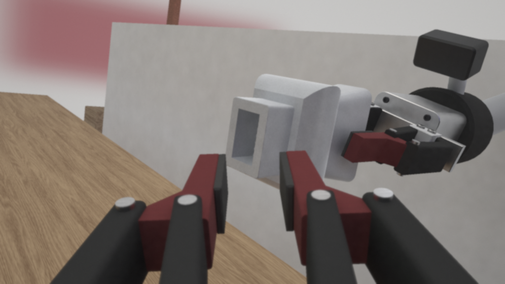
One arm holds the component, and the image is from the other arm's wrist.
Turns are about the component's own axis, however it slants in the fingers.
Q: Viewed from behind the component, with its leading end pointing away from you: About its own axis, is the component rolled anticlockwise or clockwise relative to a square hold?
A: clockwise
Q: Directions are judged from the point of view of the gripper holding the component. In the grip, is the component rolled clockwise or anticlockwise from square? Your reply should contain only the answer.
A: clockwise
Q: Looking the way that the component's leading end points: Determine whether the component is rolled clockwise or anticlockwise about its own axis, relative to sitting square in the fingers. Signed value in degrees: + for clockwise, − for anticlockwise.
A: 12
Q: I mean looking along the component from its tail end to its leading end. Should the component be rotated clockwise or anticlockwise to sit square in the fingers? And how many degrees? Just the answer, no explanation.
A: anticlockwise, 12 degrees
